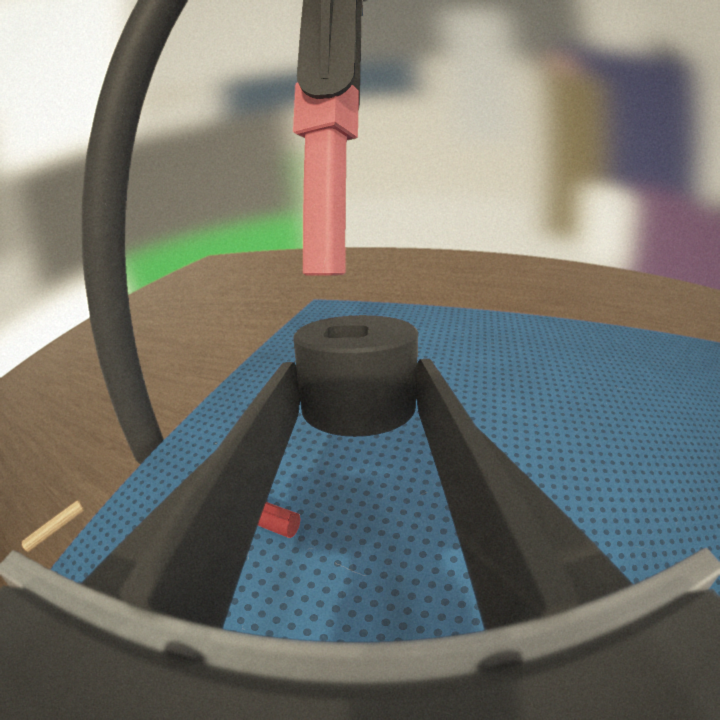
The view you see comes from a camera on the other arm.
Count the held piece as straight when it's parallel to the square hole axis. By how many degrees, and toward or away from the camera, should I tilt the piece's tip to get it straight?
5.5 degrees, away from the camera.
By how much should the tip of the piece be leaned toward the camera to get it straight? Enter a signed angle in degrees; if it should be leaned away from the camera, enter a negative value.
-5.5°
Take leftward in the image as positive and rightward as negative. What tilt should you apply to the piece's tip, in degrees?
-2.8°
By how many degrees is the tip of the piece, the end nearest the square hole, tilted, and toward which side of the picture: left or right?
2.8° to the left
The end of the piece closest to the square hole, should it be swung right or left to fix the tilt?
It should be swung right.
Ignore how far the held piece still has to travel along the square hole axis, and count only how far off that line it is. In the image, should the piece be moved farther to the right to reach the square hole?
Yes
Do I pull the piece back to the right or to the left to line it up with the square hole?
right
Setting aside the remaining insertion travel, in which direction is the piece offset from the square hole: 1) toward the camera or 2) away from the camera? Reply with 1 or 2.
2
